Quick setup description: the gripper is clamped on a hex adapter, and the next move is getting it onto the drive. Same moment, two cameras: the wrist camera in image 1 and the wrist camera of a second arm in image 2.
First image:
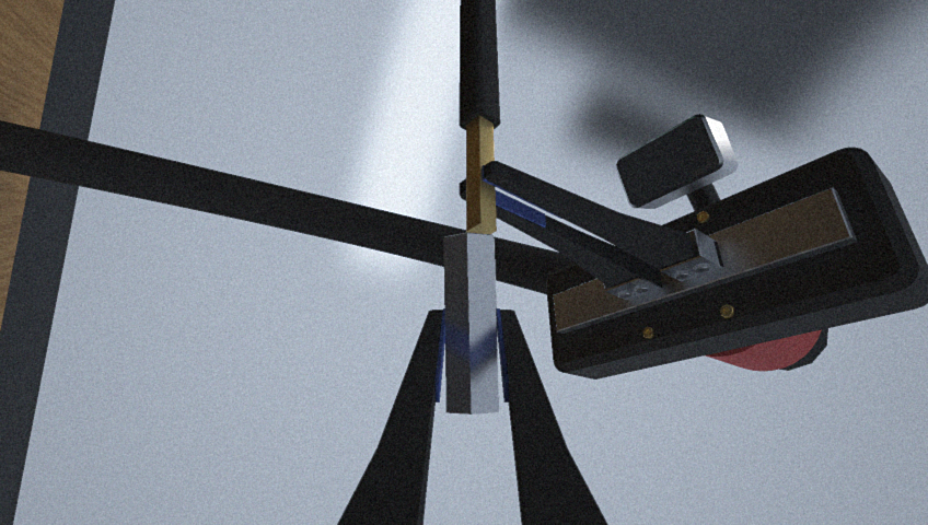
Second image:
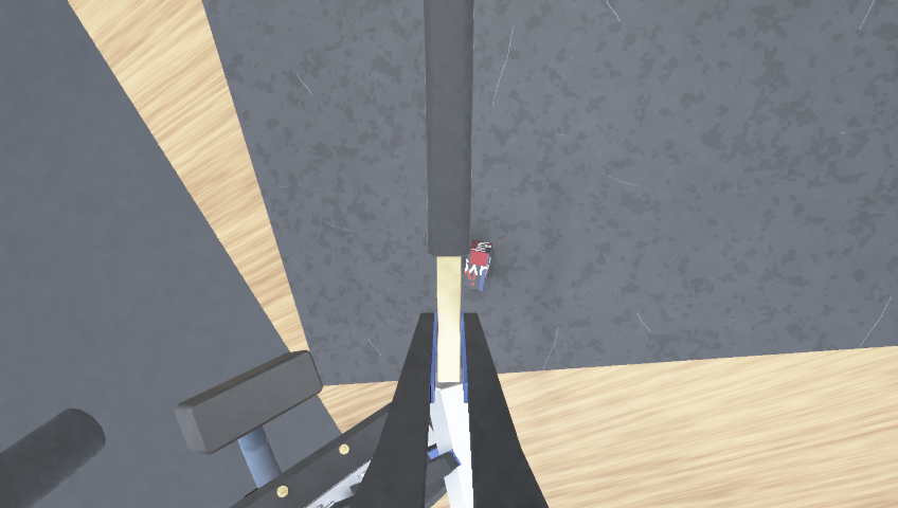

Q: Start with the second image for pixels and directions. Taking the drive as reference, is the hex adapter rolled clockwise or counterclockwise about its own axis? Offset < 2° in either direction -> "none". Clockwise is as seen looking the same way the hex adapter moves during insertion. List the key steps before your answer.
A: Across its leading end, its midline runs from x=427, y=379 to x=468, y=376
Matched to the drive, that would run from x=426, y=381 to x=469, y=373
So it's rolled about 16° counterclockwise
Answer: counterclockwise

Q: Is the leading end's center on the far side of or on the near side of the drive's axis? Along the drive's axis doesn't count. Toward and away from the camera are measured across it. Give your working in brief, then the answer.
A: The second image: leading end at x=448, y=377, drive at x=448, y=375
The first image: leading end at x=469, y=238, drive at x=481, y=231
Let g be the gap along the axis, d the offset away from the second image's camera, and s the offset to the right in the second image
s ≈ -0.3 mm
In the second image it looks 0.7 mm out along the axis: 0.82 g - 0.57 d = 0.7
In the first image it looks -3.3 mm across the axis (right is positive): -0.74 d - 0.67 s = -3.3
Solving: g = 4.1 mm, d = 4.7 mm
Answer: far side

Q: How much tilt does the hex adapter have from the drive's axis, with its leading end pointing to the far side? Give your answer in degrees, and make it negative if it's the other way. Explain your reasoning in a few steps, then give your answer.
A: Leading end at x=448, y=377
30 mm back along its center line: x=466, y=466
If it were straight, that would be at x=448, y=455
The difference has a component of 13.8 px to the near side
At about 2.35 px/mm, that's 13.8 / 2.35 = 5.9 mm
Its rear end leans asin(5.9 / 30) = 11° that way, so its leading end points to the far side
Answer: +11

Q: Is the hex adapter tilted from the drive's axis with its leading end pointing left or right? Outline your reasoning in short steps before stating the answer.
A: Leading end at x=448, y=377
30 mm back along its center line: x=466, y=466
If it were straight, that would be at x=448, y=455
The difference has a component of 18.4 px right
At about 3.14 px/mm, that's 18.4 / 3.14 = 5.9 mm
Its rear end leans asin(5.9 / 30) = 11° that way, so its leading end points left
Answer: left

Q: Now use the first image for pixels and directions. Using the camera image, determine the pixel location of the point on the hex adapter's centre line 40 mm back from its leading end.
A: x=473, y=388

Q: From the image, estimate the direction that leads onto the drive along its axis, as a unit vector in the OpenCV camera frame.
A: [0.00, -0.90, 0.44]

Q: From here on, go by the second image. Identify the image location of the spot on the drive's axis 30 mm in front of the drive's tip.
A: x=448, y=456

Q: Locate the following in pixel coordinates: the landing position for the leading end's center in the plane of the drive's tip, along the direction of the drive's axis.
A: x=447, y=365

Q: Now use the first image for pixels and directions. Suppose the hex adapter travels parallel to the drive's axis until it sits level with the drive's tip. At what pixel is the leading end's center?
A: x=469, y=225

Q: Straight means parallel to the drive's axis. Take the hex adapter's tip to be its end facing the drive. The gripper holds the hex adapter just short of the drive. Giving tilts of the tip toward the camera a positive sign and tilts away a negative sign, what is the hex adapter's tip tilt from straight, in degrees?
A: +16°

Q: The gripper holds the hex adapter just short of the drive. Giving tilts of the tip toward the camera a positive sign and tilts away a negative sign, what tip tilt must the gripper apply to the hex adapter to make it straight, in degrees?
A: -16°
